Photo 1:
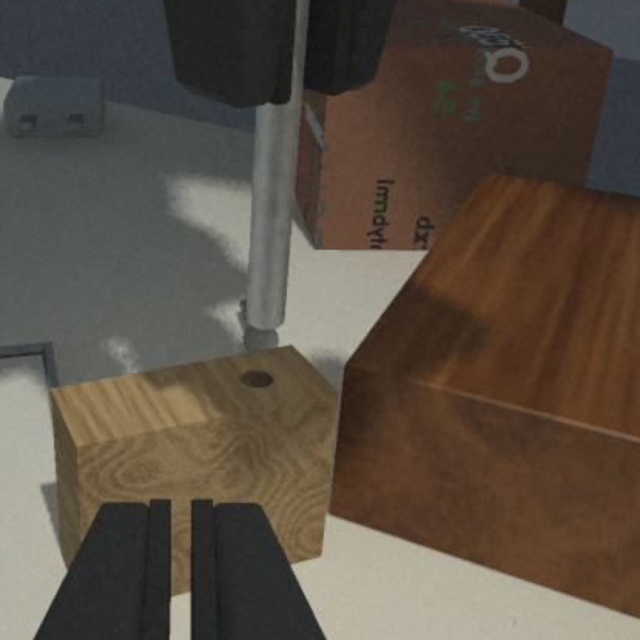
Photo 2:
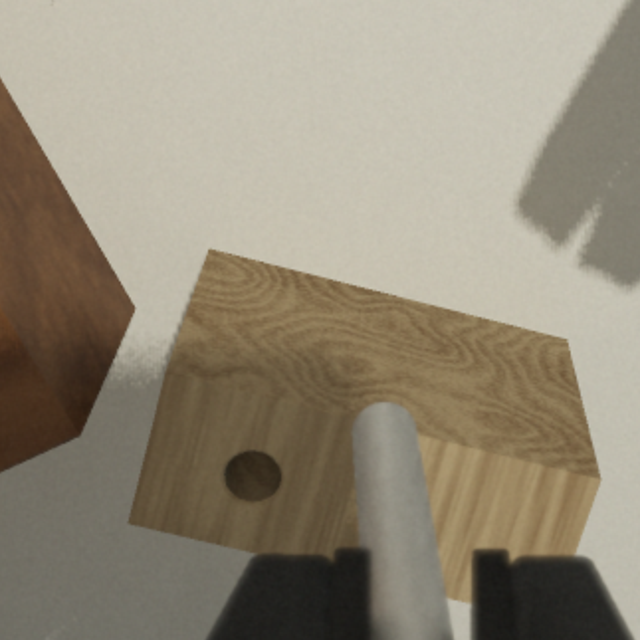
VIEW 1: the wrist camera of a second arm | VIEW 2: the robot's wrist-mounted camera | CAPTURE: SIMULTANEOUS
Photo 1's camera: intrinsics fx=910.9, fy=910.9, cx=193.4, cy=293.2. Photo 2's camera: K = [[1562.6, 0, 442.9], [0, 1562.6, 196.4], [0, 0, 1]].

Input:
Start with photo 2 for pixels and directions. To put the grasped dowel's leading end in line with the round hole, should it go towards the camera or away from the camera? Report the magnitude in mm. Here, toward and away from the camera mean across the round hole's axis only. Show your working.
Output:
Photo 2: tip at (384, 430), round hole at (252, 478)
Photo 1: tip at (265, 321), round hole at (256, 377)
Let g be the gap along the axis, d the offset away from photo 2's camera, and s the offset to the right in photo 2
s ≈ 12.3 mm
In photo 2 it looks -6.2 mm out along the axis: 0.48 g + 0.87 d - 0.06 s = -6.2
In photo 1 it looks 8.5 mm out along the axis: 0.85 g + 0.43 d - 0.29 s = 8.5
Solving: g = 24.1 mm, d = -19.6 mm
Final answer: 19.6 mm away
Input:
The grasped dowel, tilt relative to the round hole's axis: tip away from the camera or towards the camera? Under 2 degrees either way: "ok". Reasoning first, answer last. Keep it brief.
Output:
If it were straight, the grasped dowel would be seen about 27° from end-on
It's seen about 22° from end-on
Its tail end leans 27 - 22 = 5° towards the camera, so its tip points away from the camera
Final answer: Away
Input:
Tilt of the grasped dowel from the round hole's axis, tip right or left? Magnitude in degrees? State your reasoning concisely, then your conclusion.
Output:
Tip at (384, 430)
30 mm back along its center line: (404, 589)
If it were straight, that would be at (378, 618)
The difference has a component of 21.8 px right
At about 13.87 px/mm, that's 21.8 / 13.87 = 1.6 mm
Its tail end leans asin(1.6 / 30) = 3° that way, so its tip points left
Final answer: 3 degrees left
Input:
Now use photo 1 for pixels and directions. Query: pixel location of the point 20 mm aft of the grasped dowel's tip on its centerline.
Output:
(272, 201)
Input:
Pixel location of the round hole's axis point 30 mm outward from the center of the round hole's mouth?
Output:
(265, 227)
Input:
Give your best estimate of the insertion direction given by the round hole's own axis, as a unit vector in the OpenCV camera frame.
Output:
[-0.02, 0.90, 0.44]
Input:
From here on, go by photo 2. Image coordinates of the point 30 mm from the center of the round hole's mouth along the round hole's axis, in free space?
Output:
(221, 638)
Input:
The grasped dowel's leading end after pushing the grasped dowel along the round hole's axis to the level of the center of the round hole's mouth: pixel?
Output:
(387, 326)
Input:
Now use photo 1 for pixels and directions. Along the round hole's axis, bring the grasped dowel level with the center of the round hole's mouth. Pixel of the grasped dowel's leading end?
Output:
(257, 452)
